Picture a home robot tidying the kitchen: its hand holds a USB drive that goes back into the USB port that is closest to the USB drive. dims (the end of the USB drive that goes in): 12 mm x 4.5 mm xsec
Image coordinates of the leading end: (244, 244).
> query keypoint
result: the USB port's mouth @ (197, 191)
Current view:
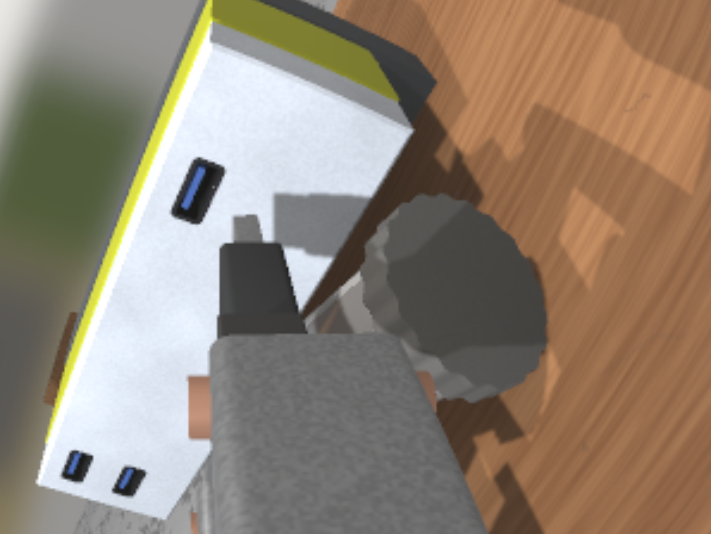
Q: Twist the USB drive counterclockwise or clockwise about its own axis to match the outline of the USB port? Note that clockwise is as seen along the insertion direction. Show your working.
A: Across its leading end, its midline runs from (232, 244) to (256, 244)
Matched to the USB port, that would run from (233, 240) to (255, 248)
So it's rolled about 22° counterclockwise
Answer: clockwise
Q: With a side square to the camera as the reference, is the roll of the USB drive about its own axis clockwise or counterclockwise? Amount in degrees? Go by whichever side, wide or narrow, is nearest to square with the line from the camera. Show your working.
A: Across its leading end, its midline runs from (232, 244) to (256, 244)
Square to the camera, that would run from (232, 246) to (256, 242)
So it's rolled about 10° clockwise
Answer: 10 deg clockwise
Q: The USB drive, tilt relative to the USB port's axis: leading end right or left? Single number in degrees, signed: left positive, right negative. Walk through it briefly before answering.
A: Leading end at (244, 244)
20 mm back along its center line: (254, 304)
If it were straight, that would be at (245, 311)
The difference has a component of 8.3 px right
At about 6.33 px/mm, that's 8.3 / 6.33 = 1.3 mm
Its rear end leans asin(1.3 / 20) = 4° that way, so its leading end points left
Answer: 4
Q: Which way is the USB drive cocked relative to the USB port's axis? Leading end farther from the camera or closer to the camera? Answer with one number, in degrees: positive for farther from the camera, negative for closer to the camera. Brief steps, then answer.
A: Leading end at (244, 244)
20 mm back along its center line: (254, 304)
If it were straight, that would be at (245, 311)
The difference has a component of 7.5 px closer to the camera
At about 5.02 px/mm, that's 7.5 / 5.02 = 1.5 mm
Its rear end leans asin(1.5 / 20) = 4° that way, so its leading end points farther from the camera
Answer: 4
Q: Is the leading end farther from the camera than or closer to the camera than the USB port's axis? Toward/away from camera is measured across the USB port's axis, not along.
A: farther
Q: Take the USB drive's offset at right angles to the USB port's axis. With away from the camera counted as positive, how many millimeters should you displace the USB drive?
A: -4.2 mm
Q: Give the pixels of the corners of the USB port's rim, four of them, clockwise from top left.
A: (197, 161), (221, 170), (197, 221), (174, 213)
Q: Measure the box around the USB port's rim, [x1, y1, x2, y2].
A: [174, 161, 221, 221]
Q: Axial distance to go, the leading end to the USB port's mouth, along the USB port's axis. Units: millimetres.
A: 11.7 mm
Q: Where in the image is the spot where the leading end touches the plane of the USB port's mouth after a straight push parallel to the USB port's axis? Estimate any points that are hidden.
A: (243, 212)
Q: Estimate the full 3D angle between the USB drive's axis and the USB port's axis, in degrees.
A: 6
